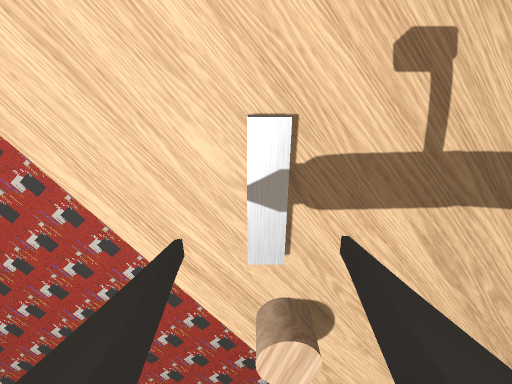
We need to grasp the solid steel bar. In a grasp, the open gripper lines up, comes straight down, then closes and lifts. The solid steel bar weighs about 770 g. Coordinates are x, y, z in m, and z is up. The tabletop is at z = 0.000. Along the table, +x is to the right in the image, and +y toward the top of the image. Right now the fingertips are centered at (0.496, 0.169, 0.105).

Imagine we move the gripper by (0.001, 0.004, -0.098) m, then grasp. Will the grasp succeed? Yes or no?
Yes

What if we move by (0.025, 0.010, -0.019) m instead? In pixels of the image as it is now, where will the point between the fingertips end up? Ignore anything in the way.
(298, 217)

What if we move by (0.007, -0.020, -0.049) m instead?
(269, 234)

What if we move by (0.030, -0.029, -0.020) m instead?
(302, 264)

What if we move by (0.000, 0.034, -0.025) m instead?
(261, 181)
